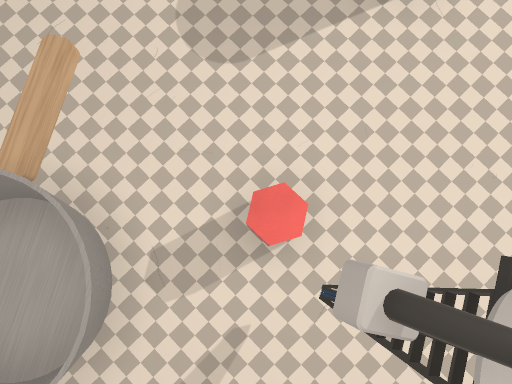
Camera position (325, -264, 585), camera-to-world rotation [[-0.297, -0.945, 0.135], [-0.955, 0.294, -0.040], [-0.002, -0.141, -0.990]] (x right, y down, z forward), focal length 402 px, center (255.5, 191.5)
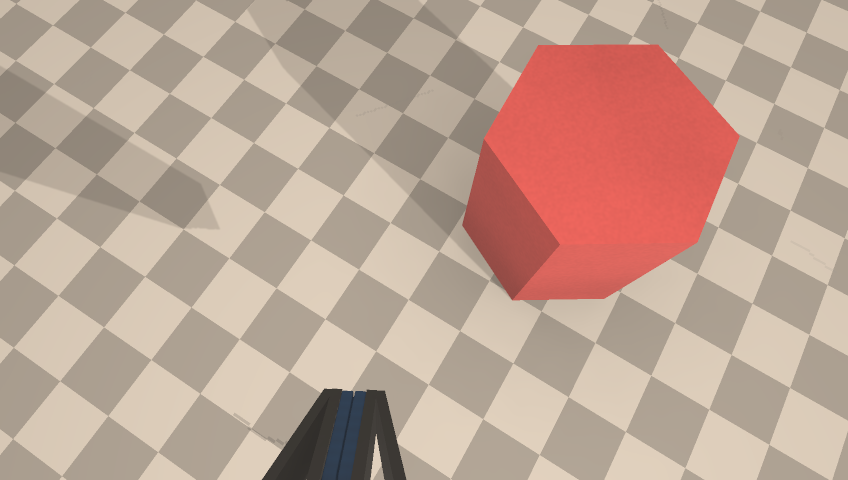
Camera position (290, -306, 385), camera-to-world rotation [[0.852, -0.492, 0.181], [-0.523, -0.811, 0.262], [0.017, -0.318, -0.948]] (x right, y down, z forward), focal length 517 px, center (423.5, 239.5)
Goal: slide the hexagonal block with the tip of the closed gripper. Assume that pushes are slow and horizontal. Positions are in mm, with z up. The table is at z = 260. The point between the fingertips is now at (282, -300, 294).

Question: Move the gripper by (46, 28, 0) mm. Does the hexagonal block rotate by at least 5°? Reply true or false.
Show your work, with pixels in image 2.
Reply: The push goes from (354, 407) to (489, 150).
In image 2, it goes mostly up.
The center of mass is at (575, 188). Projected to the push's height, it's at (593, 163).
The push's line passes left of the center of mass.
Pushing up, left of the center of mass, turns it clockwise.
Answer: true
